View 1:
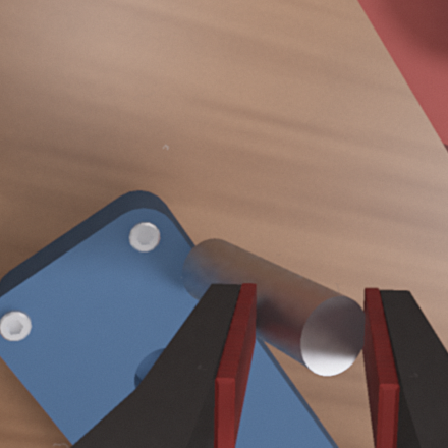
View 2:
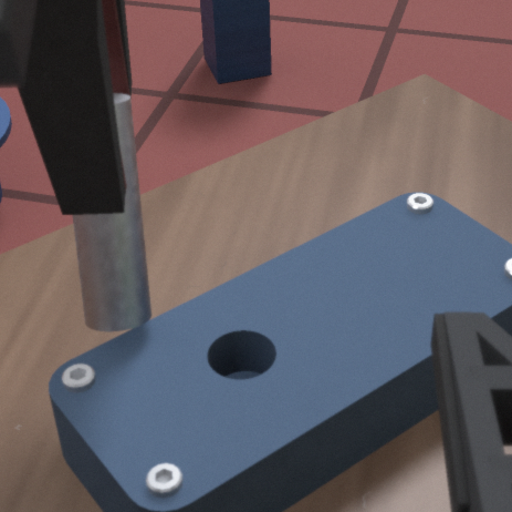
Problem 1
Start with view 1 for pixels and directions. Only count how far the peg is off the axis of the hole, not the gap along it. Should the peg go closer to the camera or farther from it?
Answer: Farther
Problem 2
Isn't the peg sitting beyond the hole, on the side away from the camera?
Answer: No
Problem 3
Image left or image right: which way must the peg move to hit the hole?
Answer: Image left
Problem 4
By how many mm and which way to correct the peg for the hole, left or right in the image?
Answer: 13.3 mm left
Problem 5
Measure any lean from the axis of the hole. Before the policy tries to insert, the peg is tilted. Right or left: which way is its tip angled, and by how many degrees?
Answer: Left, 19 degrees
